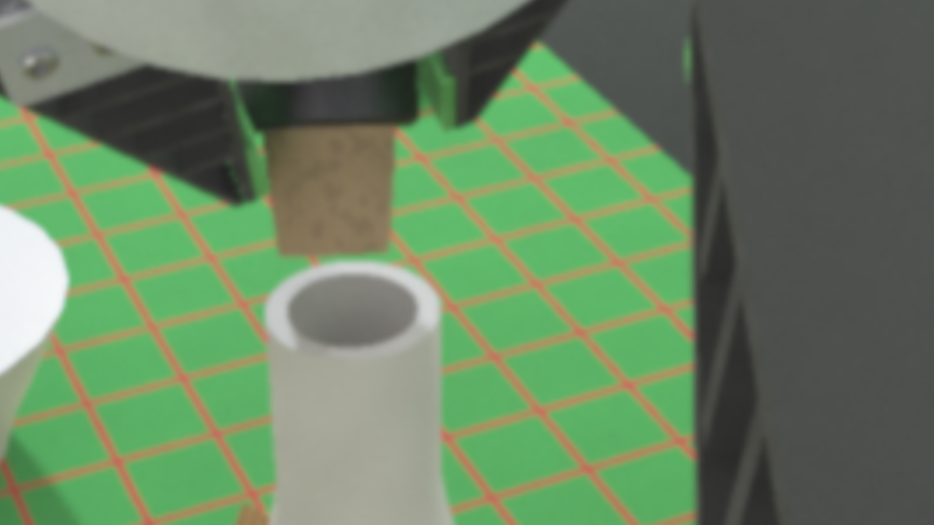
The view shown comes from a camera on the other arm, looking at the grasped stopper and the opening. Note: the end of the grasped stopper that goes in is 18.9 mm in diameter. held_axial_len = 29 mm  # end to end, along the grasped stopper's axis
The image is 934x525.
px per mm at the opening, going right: 7.0
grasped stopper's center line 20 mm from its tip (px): (327, 114)

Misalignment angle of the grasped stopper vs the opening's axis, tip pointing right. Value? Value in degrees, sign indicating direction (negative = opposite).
0
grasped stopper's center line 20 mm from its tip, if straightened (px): (328, 132)
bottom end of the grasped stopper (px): (334, 254)

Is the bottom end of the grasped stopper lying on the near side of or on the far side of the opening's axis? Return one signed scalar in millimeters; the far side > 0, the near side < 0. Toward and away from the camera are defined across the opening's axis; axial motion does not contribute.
+5.3

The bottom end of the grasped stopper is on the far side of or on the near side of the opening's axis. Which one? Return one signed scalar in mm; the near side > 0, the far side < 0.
-5.3
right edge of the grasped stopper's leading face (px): (389, 252)
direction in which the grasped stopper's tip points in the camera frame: [0.04, 1.00, 0.09]
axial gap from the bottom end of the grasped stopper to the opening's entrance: 6.1 mm
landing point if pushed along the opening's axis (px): (335, 289)
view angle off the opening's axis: 56°

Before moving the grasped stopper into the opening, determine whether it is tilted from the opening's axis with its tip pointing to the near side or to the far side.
near side
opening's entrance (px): (352, 309)
